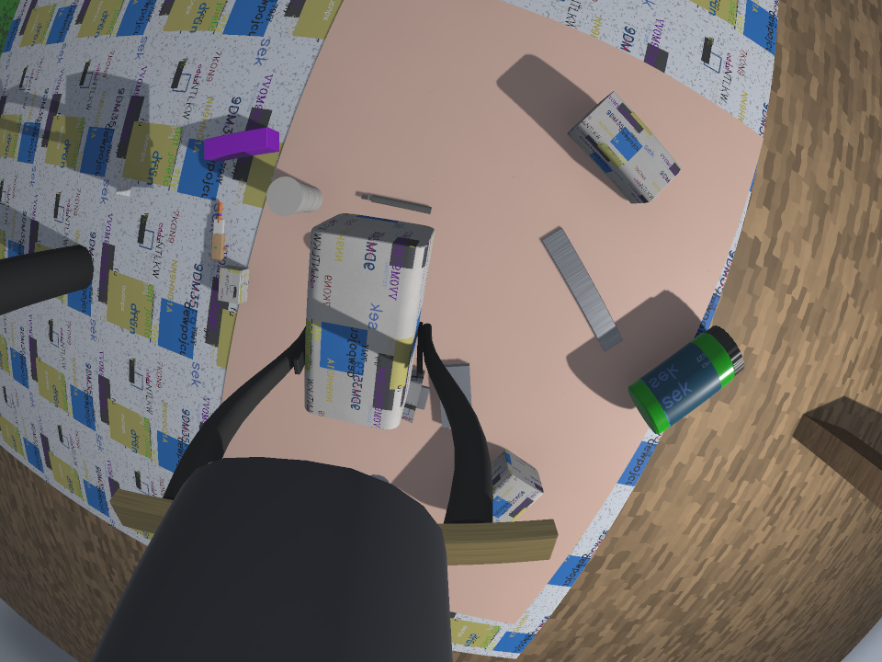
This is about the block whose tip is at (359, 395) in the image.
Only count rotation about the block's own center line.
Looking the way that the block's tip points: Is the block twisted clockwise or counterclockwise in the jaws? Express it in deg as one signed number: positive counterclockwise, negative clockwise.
-6

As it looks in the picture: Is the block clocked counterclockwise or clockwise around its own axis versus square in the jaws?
clockwise

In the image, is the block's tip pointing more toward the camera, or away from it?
away

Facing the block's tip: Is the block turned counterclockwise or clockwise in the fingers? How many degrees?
6 degrees counterclockwise

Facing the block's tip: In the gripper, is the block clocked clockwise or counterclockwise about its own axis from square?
counterclockwise
